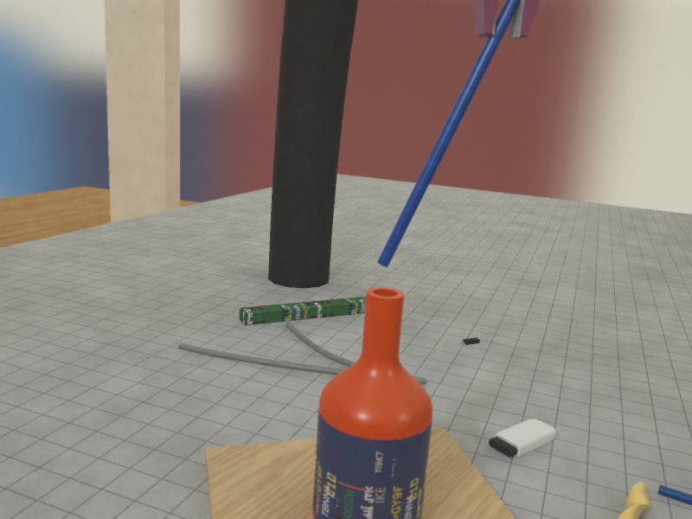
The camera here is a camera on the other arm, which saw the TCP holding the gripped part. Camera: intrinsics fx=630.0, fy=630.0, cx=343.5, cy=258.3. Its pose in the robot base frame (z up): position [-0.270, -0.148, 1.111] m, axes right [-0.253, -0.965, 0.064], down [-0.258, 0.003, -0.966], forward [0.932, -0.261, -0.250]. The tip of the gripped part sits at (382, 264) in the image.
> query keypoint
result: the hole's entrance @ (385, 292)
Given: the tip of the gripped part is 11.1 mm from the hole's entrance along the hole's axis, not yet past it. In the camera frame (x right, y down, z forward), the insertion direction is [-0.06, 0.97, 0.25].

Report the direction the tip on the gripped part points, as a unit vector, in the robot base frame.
[0.07, 0.36, -0.93]
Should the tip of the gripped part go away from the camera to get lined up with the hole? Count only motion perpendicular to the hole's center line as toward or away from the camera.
No
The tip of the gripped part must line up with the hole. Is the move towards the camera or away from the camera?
Towards
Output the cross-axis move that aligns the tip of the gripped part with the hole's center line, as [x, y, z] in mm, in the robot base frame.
[-9.8, 0.9, 0.0]
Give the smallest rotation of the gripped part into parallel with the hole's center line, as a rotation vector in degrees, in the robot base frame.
[-21, 4, 0]
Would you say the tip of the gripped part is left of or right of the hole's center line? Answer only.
Left
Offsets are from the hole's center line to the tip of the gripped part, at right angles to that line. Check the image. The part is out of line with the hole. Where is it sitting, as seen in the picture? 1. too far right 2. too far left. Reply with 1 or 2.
2
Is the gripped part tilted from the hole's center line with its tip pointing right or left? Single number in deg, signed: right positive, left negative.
-21
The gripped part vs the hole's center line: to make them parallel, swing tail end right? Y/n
No
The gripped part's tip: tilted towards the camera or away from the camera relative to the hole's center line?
Towards
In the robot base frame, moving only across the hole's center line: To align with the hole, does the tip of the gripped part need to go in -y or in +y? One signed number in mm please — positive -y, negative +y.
-0.9
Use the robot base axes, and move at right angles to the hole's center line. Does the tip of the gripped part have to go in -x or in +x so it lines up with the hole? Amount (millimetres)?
-x, 9.8 mm
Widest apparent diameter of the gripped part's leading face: 12 px
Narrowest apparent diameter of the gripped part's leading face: 2 px
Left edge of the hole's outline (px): (372, 291)
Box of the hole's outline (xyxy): [373, 288, 397, 296]
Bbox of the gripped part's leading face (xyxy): [377, 261, 387, 267]
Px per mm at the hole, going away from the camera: 0.6
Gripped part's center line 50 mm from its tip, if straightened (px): (391, 160)
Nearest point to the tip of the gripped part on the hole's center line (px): (387, 270)
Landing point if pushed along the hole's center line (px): (380, 286)
